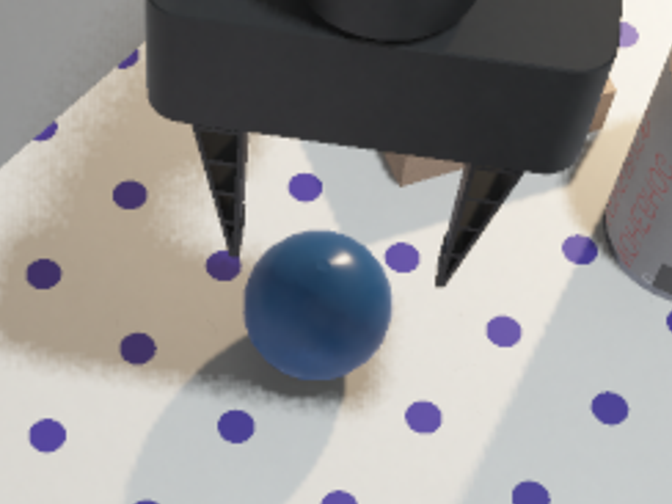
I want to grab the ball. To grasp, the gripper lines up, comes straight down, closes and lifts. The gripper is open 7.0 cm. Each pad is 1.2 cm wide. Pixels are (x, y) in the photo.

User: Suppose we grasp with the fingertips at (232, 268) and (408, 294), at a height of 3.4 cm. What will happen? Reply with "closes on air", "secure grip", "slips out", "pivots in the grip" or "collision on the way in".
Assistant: secure grip
